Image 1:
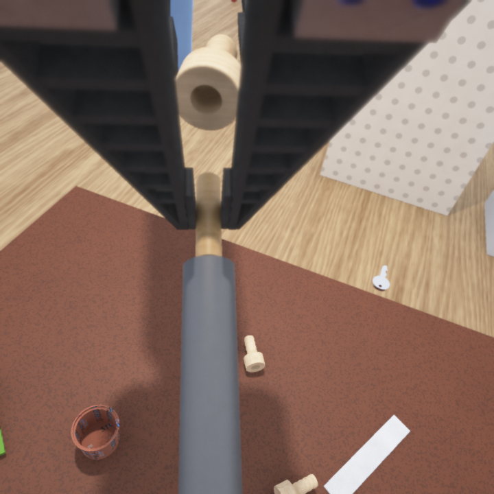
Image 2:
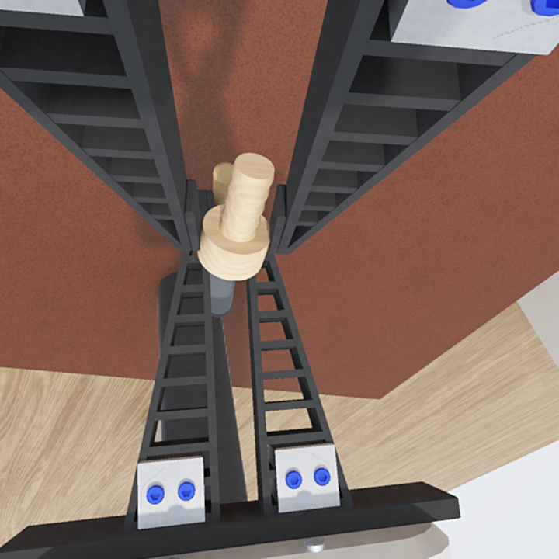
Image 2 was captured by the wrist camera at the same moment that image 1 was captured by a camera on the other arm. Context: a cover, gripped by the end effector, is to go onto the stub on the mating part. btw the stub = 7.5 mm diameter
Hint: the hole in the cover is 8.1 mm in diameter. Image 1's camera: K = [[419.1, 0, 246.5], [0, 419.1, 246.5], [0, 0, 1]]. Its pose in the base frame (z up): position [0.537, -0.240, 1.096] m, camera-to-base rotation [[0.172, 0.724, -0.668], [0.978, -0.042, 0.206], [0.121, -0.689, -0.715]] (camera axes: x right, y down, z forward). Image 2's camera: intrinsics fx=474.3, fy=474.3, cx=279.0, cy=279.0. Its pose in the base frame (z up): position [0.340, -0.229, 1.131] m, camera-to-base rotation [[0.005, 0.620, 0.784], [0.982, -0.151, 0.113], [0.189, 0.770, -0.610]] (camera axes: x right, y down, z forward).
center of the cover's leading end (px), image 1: [206, 100]
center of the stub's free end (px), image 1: [208, 175]
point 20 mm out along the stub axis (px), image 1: [207, 125]
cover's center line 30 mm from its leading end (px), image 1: [221, 51]
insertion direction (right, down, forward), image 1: [0.04, 0.91, -0.42]
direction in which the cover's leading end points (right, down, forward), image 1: [-0.09, 0.73, -0.68]
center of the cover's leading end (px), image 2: [230, 255]
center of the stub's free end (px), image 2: [225, 170]
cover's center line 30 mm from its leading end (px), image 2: [254, 168]
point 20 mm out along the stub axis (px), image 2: [228, 126]
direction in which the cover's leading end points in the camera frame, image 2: [-0.26, 0.61, 0.75]
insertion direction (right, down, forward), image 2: [-0.14, 0.35, 0.93]
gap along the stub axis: 3.0 mm
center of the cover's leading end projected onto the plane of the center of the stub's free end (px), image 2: [230, 259]
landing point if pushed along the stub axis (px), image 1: [206, 109]
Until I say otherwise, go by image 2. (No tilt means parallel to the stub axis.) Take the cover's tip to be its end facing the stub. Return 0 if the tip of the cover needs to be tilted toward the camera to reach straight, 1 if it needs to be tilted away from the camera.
1
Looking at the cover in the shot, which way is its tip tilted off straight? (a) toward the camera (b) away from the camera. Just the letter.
a
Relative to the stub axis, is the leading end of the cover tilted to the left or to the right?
left
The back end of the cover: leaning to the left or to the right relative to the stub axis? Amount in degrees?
right, 7 degrees
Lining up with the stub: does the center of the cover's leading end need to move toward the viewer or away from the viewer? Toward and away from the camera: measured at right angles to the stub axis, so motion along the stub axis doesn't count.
away
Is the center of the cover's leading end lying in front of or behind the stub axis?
in front
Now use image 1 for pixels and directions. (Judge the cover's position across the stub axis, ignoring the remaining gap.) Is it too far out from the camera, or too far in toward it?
Too far in toward the camera, 28.9 mm.
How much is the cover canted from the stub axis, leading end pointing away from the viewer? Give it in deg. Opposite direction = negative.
-17
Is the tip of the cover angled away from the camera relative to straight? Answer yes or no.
no
